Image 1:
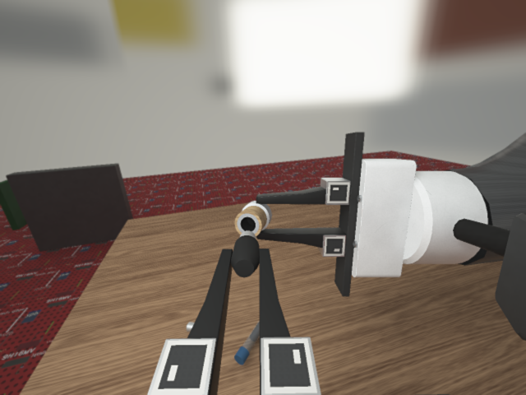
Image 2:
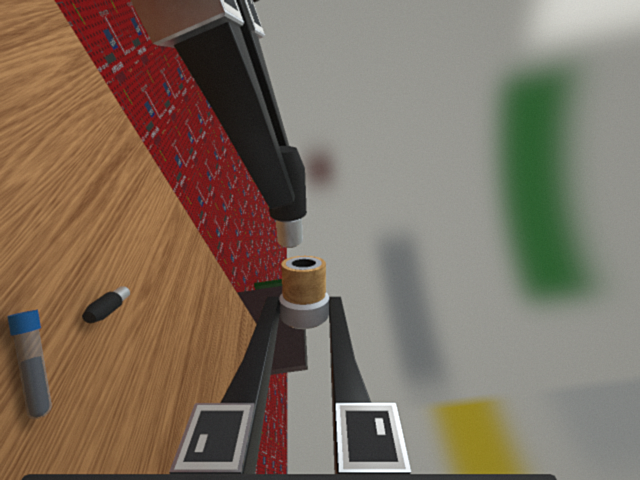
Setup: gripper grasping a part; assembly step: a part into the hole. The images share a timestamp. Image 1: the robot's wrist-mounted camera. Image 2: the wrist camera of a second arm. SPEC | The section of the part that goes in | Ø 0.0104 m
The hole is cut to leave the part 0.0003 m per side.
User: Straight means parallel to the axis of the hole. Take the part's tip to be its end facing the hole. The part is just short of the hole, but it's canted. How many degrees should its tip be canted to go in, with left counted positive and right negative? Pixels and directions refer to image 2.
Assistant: +2°

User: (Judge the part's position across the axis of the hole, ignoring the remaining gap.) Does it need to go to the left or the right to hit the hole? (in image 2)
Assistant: right

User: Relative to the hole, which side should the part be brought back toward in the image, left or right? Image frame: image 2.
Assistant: Right

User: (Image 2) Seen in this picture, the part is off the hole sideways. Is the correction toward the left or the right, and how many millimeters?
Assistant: Toward the right, 5.4 mm

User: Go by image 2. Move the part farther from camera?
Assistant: Yes

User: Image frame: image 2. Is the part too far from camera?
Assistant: No

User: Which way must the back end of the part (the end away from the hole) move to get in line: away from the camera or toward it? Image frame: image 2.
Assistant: Away from the camera

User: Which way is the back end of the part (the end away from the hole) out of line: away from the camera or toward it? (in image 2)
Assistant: Toward it
